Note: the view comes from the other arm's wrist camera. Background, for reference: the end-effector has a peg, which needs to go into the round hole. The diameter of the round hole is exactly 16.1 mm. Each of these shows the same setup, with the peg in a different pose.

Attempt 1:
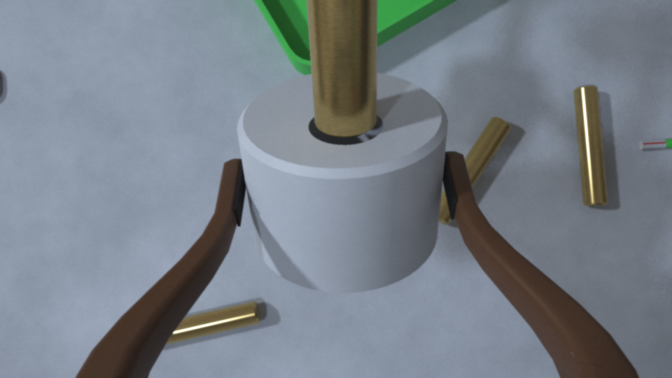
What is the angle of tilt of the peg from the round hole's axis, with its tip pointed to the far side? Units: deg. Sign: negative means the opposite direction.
0.0
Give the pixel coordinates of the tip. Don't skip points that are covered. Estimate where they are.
[345, 124]
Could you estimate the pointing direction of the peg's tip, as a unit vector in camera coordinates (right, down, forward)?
[0.04, 0.80, 0.59]

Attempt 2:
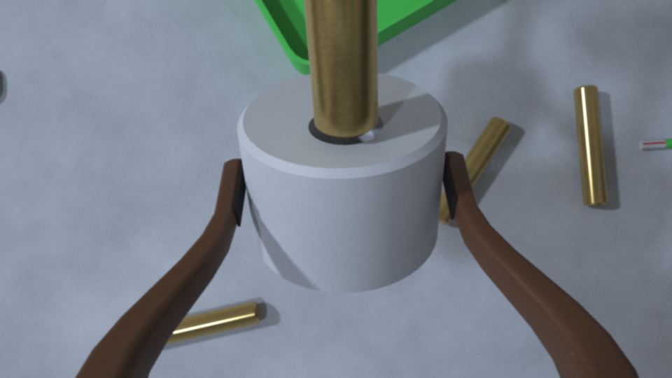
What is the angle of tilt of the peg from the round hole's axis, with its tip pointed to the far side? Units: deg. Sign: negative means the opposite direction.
0.3
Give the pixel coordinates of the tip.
[346, 124]
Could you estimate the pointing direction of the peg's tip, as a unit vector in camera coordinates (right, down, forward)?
[0.05, 0.80, 0.60]

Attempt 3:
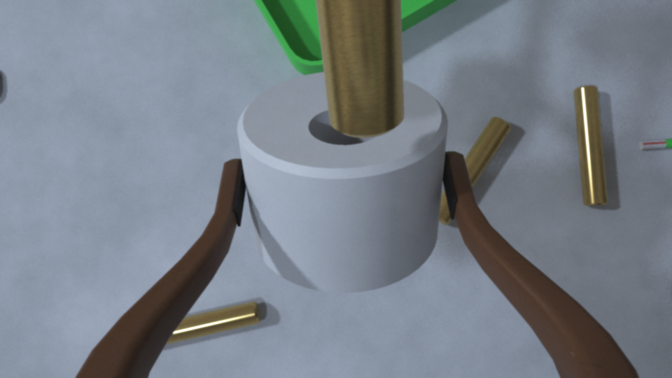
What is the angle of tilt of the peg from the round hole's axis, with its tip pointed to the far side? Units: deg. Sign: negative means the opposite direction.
-1.5
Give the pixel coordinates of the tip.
[367, 122]
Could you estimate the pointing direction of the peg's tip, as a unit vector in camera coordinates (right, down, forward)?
[0.09, 0.82, 0.57]

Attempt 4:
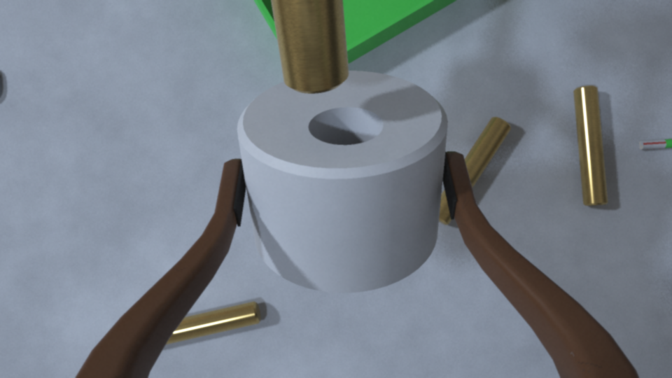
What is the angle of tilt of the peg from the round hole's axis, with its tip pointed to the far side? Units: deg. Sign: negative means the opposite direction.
0.4
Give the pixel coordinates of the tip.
[316, 80]
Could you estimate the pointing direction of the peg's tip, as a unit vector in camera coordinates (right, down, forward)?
[0.09, 0.80, 0.60]

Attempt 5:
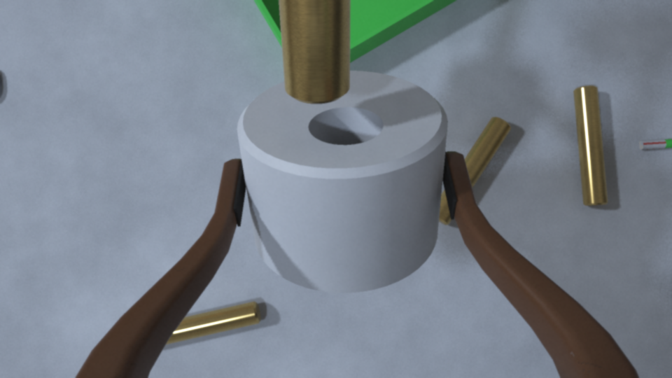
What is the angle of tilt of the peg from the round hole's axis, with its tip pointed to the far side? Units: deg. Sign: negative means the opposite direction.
-0.1
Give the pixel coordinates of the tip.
[317, 91]
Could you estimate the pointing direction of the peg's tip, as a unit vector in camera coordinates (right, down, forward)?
[0.01, 0.81, 0.59]

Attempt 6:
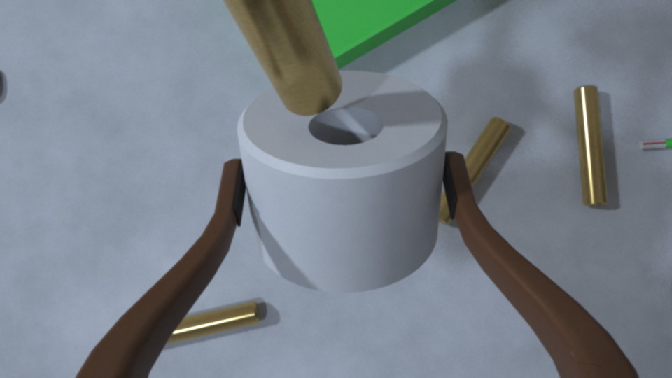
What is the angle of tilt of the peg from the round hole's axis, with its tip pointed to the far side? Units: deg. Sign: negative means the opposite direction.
29.0
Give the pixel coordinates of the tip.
[312, 90]
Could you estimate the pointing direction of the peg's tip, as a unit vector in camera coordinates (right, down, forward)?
[0.23, 0.40, 0.89]

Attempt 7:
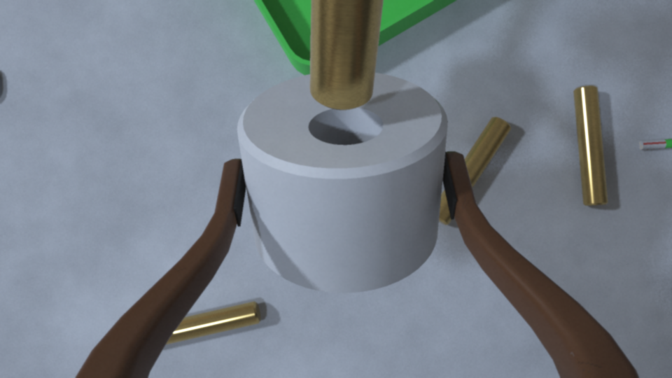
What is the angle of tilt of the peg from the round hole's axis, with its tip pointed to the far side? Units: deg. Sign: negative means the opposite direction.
10.1
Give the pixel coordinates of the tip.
[341, 93]
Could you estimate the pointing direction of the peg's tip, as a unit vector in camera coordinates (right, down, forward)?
[-0.05, 0.69, 0.72]

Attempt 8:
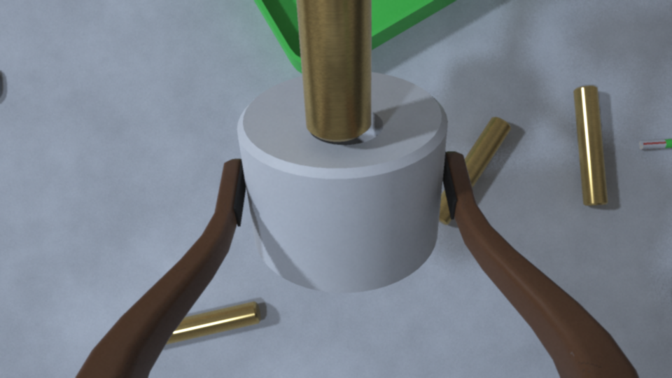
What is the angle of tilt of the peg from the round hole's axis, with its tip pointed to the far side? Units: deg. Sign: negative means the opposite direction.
0.0
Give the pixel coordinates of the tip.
[338, 127]
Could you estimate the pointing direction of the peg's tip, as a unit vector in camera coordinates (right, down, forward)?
[0.04, 0.80, 0.59]
